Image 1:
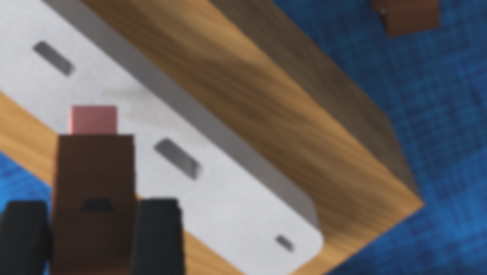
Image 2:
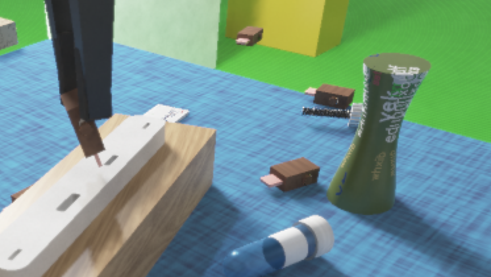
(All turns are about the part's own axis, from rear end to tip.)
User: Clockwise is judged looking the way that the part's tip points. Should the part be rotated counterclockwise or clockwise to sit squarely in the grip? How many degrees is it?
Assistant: counterclockwise, 13°
